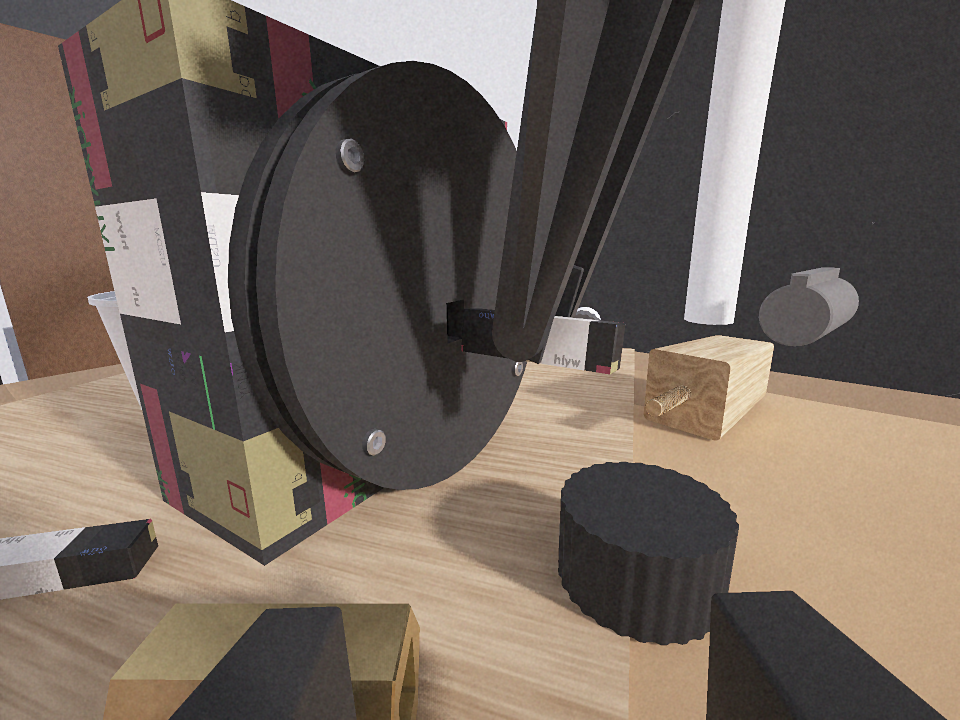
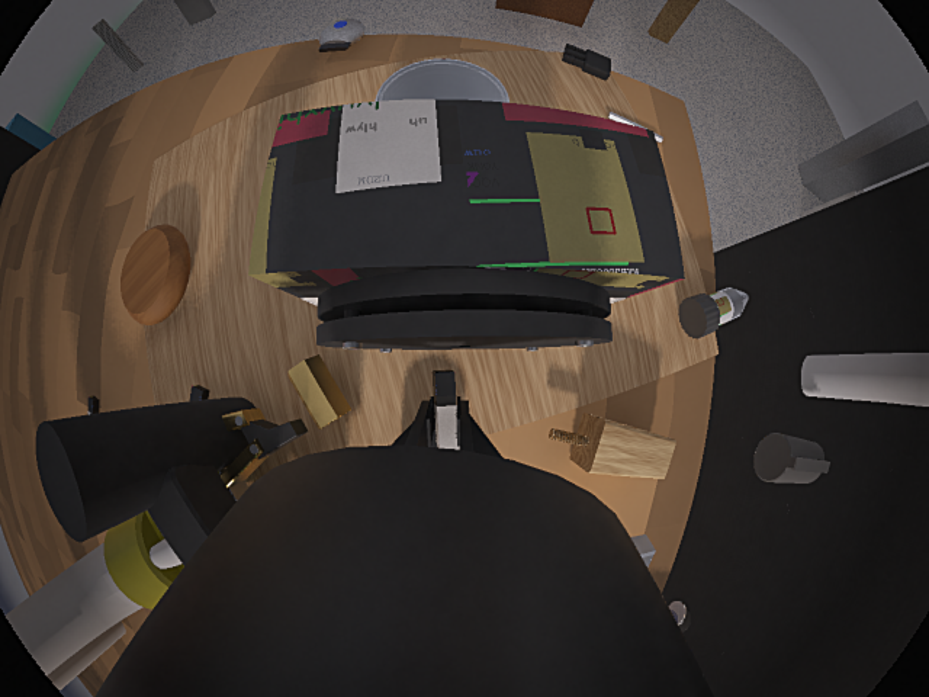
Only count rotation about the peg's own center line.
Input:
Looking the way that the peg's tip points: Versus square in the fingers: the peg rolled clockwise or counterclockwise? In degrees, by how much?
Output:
11° clockwise
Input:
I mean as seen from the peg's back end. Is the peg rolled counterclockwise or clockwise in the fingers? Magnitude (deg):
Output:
11° clockwise
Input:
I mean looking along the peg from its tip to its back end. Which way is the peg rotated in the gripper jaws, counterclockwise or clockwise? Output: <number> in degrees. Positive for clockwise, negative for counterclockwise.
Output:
-11
